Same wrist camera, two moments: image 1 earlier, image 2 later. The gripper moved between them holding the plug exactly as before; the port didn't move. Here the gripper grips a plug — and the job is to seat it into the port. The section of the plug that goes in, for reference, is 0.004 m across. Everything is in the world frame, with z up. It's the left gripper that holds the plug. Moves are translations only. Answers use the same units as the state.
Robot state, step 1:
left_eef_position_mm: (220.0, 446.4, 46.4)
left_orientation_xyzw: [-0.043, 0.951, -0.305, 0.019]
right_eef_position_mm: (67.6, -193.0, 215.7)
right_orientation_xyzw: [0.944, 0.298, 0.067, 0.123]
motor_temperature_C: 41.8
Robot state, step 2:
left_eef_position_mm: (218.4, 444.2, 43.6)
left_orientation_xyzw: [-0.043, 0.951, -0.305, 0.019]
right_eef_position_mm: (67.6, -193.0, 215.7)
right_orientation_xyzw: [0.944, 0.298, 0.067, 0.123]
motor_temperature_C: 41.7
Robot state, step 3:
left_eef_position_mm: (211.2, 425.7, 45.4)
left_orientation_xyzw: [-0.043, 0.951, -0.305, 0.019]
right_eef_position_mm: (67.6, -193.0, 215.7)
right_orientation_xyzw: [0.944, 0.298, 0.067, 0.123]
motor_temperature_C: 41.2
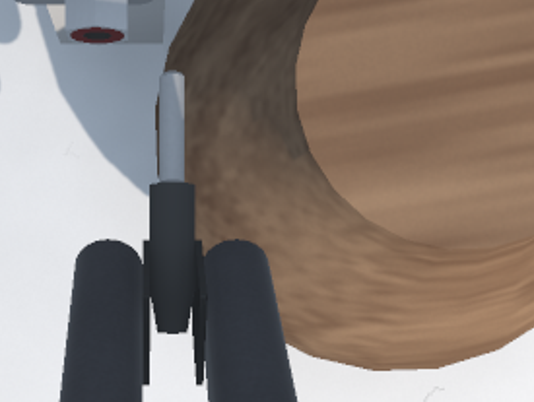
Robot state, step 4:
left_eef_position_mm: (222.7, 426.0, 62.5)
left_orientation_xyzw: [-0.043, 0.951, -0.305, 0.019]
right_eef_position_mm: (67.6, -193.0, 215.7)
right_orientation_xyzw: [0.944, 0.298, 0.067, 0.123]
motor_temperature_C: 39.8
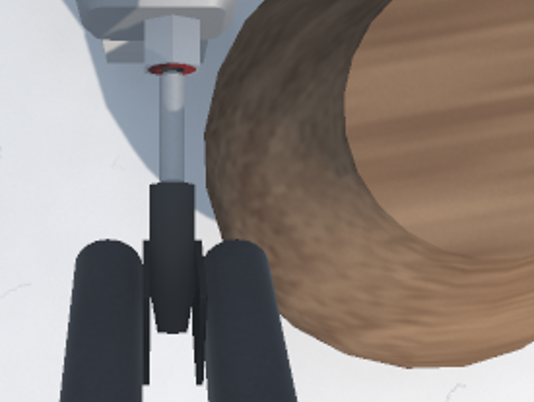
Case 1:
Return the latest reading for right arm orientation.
[0.944, 0.298, 0.067, 0.123]

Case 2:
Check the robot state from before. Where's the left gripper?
(222.7, 426.0, 62.5)

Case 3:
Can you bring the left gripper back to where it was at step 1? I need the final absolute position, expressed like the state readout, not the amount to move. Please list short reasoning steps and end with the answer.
Now at (222.7, 426.0, 62.5)
Move by (-2.7, 20.4, -16.1)
x: 222.7 - 2.7 = 220.0
y: 426.0 + 20.4 = 446.4
z: 62.5 - 16.1 = 46.4
Answer: (220.0, 446.4, 46.4)
